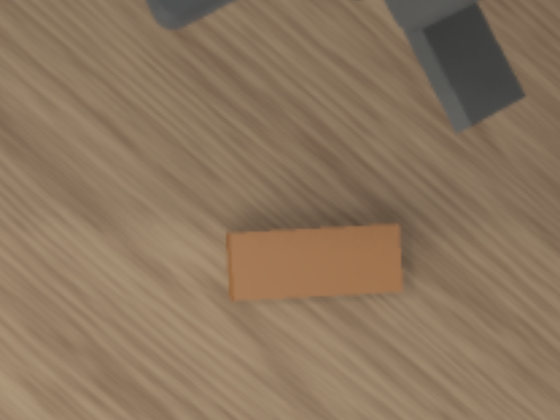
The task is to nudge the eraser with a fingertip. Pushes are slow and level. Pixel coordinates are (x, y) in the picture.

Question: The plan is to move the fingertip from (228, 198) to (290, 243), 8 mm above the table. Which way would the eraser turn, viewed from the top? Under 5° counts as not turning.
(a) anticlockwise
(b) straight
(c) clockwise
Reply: a
